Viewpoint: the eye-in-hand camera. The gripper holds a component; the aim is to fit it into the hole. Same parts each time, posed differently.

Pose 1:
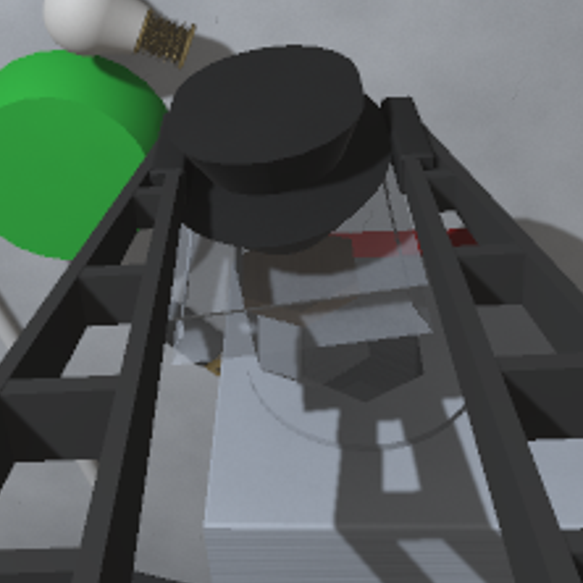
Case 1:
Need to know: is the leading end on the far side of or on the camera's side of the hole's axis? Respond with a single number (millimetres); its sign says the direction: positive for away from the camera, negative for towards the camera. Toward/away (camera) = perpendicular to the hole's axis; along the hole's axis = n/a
-9.5
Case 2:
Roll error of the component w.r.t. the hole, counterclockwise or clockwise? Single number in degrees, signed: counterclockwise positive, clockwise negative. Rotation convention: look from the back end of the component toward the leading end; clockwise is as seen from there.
3

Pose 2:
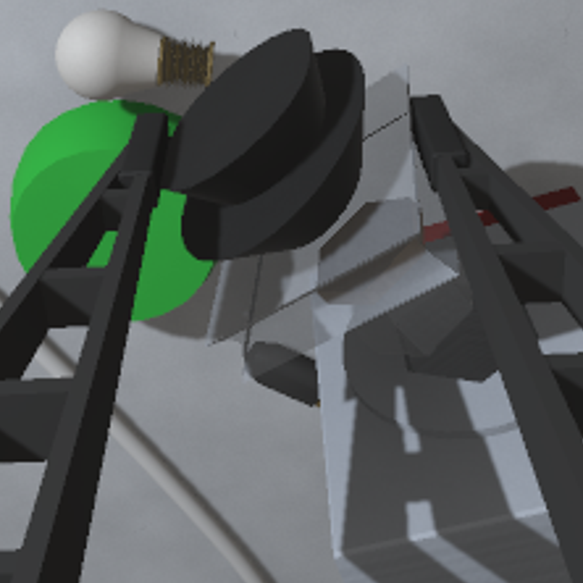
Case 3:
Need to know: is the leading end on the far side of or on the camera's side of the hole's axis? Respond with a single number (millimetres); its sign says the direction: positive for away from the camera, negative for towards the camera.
0.5
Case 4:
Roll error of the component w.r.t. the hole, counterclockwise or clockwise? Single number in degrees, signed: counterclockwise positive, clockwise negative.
-9

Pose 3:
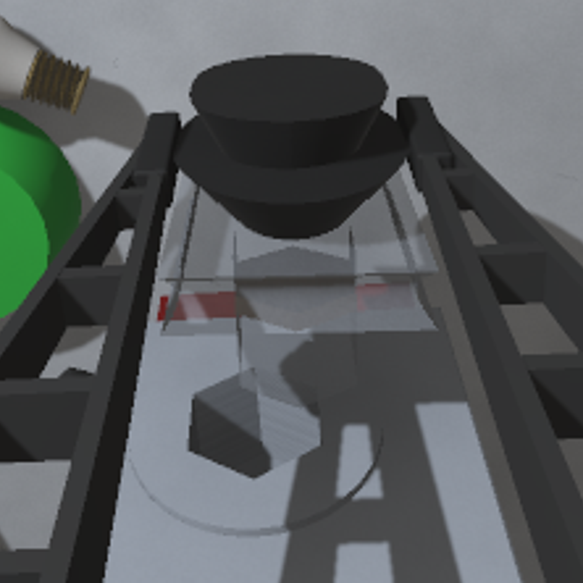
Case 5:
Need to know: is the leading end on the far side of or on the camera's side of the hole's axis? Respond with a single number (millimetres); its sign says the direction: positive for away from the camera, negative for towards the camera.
1.2
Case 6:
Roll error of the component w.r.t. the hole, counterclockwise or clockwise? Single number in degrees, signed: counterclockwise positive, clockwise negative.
0

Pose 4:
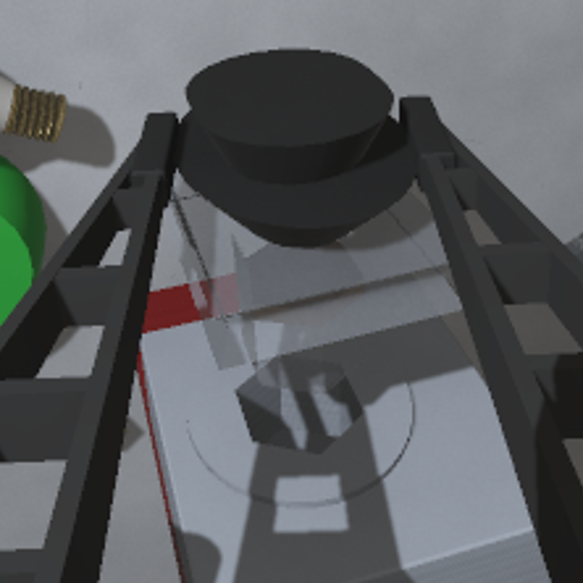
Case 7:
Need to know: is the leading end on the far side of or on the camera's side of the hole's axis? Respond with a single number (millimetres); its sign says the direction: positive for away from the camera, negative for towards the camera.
-9.3
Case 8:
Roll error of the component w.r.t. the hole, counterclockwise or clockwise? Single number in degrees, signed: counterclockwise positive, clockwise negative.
0

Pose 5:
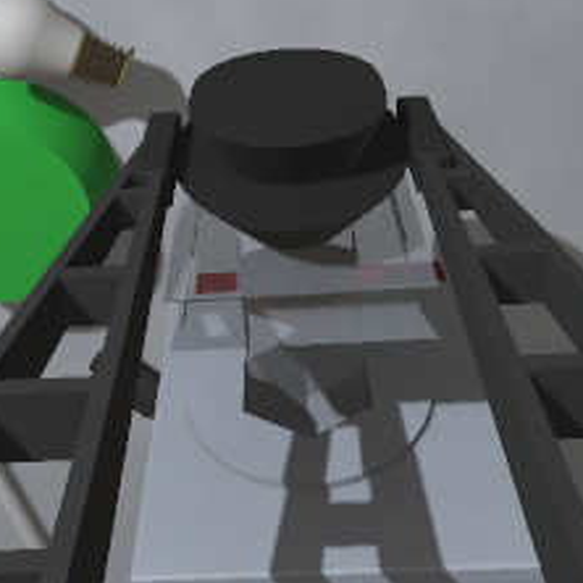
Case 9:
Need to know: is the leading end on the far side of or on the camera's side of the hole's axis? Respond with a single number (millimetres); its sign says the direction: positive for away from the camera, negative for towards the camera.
0.0
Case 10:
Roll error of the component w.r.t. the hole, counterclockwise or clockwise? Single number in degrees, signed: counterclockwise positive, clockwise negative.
0

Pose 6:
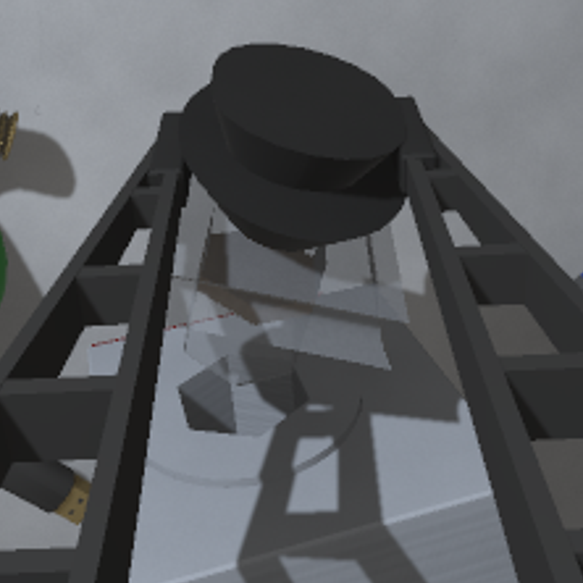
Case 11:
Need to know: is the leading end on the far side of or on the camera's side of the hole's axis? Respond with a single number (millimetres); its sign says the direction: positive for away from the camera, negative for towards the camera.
-3.4
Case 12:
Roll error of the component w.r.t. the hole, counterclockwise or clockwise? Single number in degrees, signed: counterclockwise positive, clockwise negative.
-15

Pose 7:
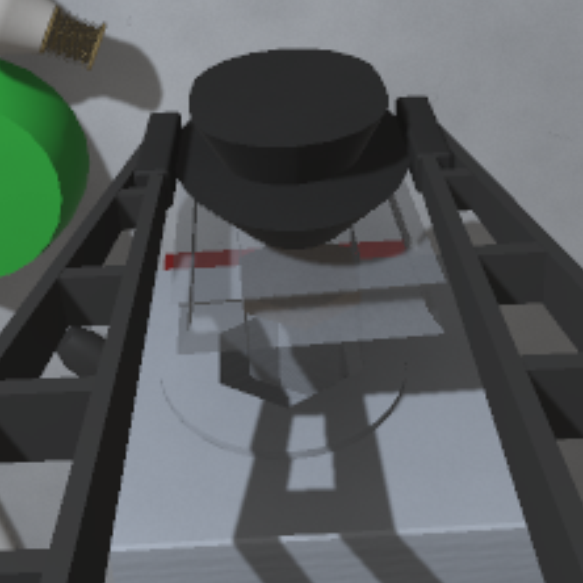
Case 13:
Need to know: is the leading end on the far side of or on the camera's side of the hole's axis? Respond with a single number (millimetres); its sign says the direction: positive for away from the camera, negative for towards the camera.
-2.2
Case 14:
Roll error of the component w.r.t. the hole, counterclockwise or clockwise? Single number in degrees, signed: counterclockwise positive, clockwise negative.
0

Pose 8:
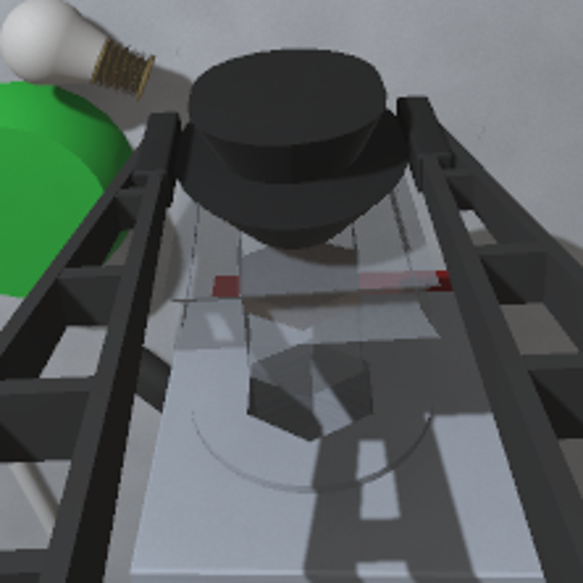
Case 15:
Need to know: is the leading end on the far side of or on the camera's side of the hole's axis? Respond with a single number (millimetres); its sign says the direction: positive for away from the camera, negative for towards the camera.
-3.7
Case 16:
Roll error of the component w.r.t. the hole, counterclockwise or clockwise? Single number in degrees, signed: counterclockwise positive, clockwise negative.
3
